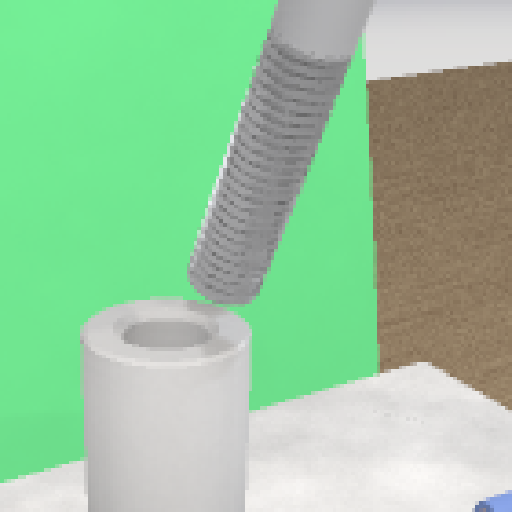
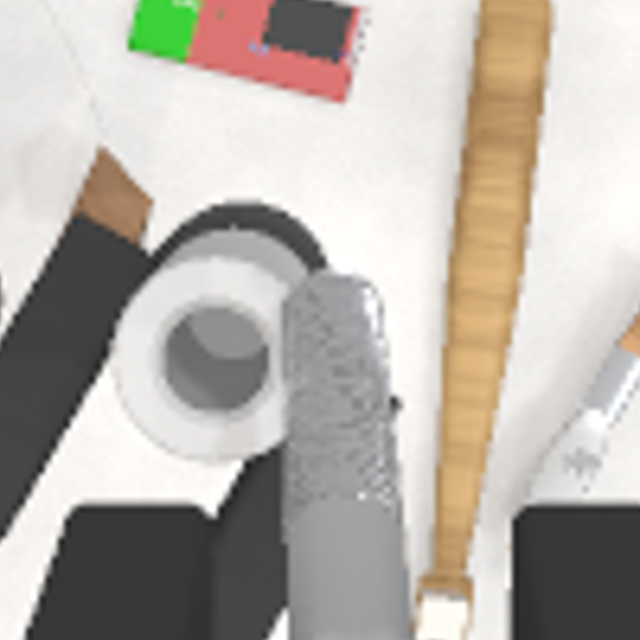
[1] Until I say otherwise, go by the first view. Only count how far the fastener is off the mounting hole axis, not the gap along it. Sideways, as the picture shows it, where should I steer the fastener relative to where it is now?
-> Further left
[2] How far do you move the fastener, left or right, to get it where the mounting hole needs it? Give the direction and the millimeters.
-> 5.5 mm left
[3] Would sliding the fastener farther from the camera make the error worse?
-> Yes
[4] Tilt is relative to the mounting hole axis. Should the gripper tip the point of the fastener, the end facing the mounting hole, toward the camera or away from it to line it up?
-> Toward the camera
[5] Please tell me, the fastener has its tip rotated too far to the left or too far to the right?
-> Too far to the left.
